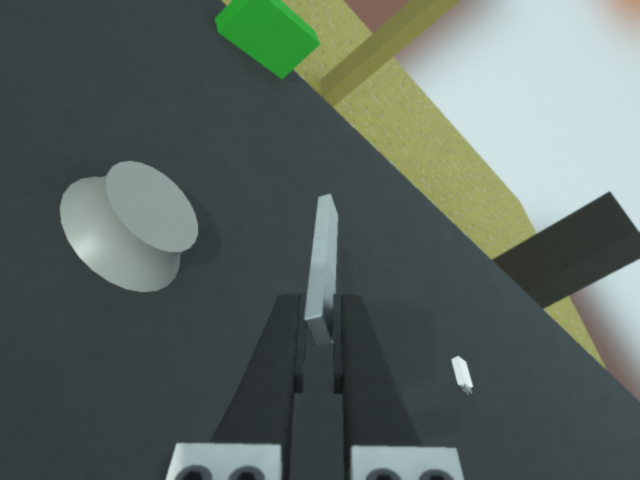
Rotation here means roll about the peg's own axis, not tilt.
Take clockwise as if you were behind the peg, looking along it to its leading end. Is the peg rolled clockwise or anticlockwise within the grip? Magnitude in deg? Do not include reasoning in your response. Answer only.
19 degrees anticlockwise
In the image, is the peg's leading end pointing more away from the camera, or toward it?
Away
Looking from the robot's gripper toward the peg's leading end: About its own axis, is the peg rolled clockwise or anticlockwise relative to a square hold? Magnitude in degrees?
19 degrees anticlockwise
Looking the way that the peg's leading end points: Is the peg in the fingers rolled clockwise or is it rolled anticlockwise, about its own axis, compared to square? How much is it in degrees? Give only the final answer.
19 degrees anticlockwise
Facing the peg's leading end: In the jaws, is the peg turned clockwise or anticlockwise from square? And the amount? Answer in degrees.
19 degrees clockwise
